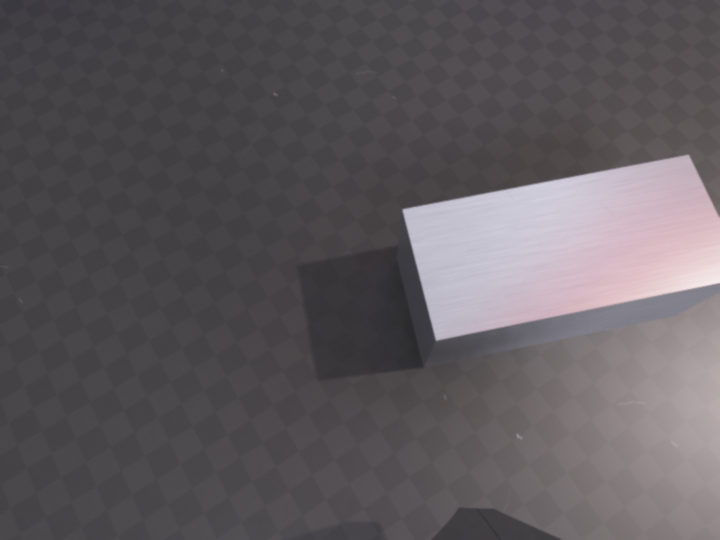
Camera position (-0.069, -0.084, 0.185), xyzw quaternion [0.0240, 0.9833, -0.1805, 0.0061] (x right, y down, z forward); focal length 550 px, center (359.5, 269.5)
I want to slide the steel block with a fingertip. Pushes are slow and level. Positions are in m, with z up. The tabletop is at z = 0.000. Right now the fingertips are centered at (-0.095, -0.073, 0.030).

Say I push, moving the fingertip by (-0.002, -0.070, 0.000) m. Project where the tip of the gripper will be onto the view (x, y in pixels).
(454, 264)

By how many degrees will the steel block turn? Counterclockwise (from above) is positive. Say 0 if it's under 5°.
-25

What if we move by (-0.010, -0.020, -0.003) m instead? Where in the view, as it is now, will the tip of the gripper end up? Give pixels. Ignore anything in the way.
(501, 438)

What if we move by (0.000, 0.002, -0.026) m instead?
(460, 522)
